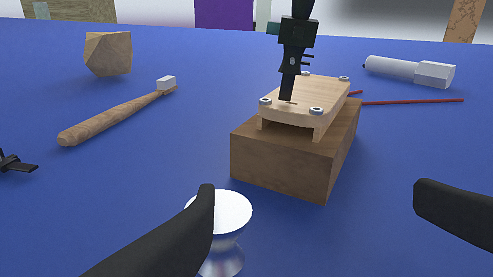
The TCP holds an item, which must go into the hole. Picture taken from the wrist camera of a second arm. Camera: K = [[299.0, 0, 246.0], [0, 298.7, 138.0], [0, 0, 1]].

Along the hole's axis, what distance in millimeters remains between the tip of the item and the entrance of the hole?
1.7 mm
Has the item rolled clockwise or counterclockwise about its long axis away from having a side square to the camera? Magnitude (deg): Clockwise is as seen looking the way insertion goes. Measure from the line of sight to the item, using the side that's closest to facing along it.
Can't tell exactly from this view: probably between 27.0° clockwise and 11.0° counterclockwise. I'd look again from closer, or from another side.
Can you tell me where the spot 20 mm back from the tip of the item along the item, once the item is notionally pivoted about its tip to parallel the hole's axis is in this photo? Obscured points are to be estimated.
(287, 61)
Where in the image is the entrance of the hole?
(291, 103)
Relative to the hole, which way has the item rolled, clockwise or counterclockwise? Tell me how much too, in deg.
Hard to tell from this view: somewhere between 13.0° counterclockwise and 51.0° counterclockwise. A closer look or another angle would help.
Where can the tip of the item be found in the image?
(284, 100)
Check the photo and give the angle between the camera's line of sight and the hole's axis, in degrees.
71.3
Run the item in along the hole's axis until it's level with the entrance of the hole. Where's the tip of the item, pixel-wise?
(283, 103)
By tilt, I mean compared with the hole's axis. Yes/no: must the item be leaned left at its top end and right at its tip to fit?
yes
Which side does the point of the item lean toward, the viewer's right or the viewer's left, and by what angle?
The viewer's left, 5.7°
